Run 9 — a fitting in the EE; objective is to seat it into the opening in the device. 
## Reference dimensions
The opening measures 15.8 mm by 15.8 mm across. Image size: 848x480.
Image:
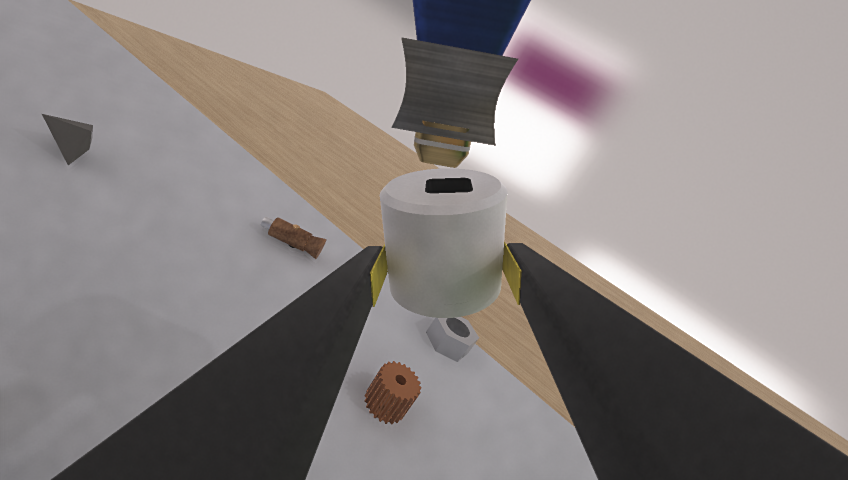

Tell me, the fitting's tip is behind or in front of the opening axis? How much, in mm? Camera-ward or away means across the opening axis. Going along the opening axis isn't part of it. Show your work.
Tip at x=438, y=159, opening at x=448, y=185
Gap along the axis ≈ 12.2 mm
Pushed straight in, it lands at x=439, y=199
Its miss has a component of 13.9 px toward the viewer
Scale that way ≈ 1.04 px/mm
Offset = 13.9 / 1.04 = 13.4 mm
=> In front, 13.4 mm
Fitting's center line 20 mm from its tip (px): x=452, y=85
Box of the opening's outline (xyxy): [424, 177, 473, 193]
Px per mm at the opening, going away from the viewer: 0.9
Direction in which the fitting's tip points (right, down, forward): [-0.16, 0.86, 0.49]
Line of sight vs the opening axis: 72 degrees
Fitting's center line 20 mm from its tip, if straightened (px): x=436, y=84
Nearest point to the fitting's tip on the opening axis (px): x=448, y=148
